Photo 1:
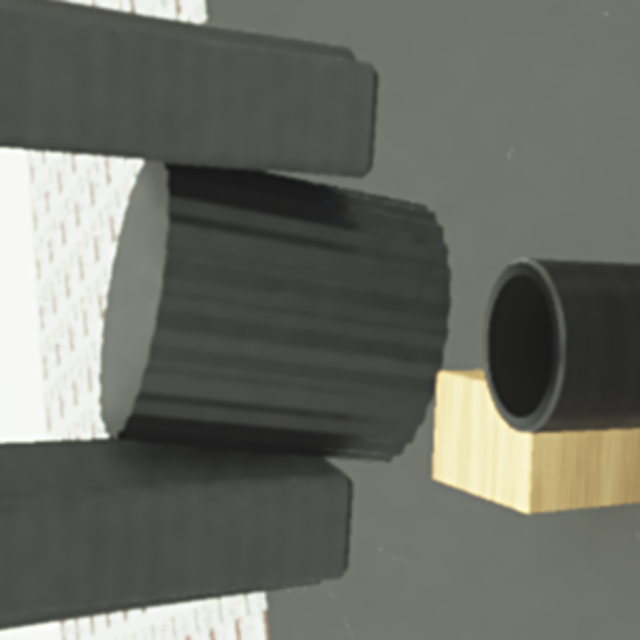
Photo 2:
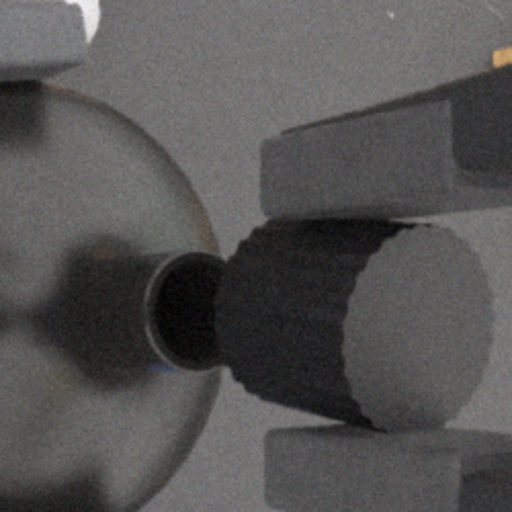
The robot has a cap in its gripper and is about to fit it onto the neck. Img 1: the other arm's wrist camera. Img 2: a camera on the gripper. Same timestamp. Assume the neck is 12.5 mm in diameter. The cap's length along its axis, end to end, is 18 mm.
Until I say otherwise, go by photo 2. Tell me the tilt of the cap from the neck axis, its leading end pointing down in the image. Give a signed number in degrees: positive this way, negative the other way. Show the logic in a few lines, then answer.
Leading end at (290, 309)
10 mm back along its center line: (360, 321)
If it were straight, that would be at (356, 307)
The difference has a component of 14.1 px down in the image
At about 10.9 px/mm, that's 14.1 / 10.9 = 1.3 mm
Its back end leans asin(1.3 / 10) = 7° that way, so its leading end points up in the image
Answer: -7
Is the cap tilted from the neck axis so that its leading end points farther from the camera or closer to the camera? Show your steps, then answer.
Leading end at (290, 309)
10 mm back along its center line: (360, 321)
If it were straight, that would be at (356, 307)
The difference has a component of 3.8 px farther from the camera
At about 8.33 px/mm, that's 3.8 / 8.33 = 0.5 mm
Its back end leans asin(0.5 / 10) = 3° that way, so its leading end points closer to the camera
Answer: Closer
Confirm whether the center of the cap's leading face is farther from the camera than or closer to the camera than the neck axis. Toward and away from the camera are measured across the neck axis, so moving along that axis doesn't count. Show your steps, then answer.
Photo 2: leading end at (290, 309), neck at (198, 311)
Photo 1: leading end at (397, 332), neck at (519, 346)
Let g be the gap along the axis, d the offset away from photo 2's camera, and s the offset downward in photo 2
s ≈ 0.0 mm
In photo 2 it looks 9.0 mm out along the axis: 0.55 g + 0.84 d = 9.0
In photo 1 it looks 8.7 mm out along the axis: 0.89 g + 0.45 d - 0.07 s = 8.7
Solving: g = 6.5 mm, d = 6.4 mm
Answer: Farther
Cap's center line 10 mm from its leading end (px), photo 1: (255, 311)
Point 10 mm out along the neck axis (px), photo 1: (382, 346)
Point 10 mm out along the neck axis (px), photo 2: (257, 309)
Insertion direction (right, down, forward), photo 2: [-0.55, 0.03, 0.84]
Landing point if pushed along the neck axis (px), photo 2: (252, 310)
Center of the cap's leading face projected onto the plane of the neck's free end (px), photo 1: (478, 332)
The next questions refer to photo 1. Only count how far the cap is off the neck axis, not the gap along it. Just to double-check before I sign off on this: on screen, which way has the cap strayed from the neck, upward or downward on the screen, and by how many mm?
Upward, 1.0 mm
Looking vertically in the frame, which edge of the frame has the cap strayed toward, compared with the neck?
The top edge
